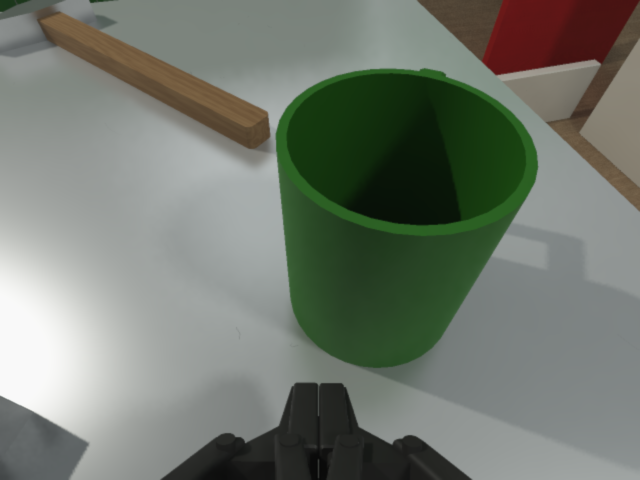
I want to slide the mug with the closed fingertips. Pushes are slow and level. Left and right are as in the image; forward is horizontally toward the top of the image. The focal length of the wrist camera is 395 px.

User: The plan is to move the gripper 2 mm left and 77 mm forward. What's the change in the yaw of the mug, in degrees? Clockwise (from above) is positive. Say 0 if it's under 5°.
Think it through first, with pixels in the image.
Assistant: The push goes from (318, 414) to (313, 229).
In the image, it goes mostly up.
The center of mass is at (384, 229).
The push's line passes left of the center of mass.
Pushing up, left of the center of mass, turns it clockwise.
Answer: 31
